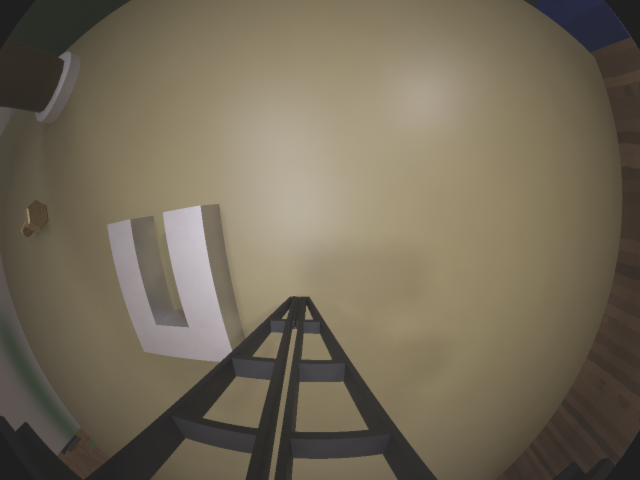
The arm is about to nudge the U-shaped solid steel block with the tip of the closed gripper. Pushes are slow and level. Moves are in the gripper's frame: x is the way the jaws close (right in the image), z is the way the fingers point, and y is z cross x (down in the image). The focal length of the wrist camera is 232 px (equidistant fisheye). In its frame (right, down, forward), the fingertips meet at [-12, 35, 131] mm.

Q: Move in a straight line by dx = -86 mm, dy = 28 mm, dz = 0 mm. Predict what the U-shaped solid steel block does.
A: It slides, and turns clockwise by about 30° (seen from above).

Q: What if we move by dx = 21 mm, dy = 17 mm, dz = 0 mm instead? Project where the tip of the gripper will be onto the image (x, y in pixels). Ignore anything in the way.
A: [334, 324]

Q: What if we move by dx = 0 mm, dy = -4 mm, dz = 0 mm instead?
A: [299, 294]
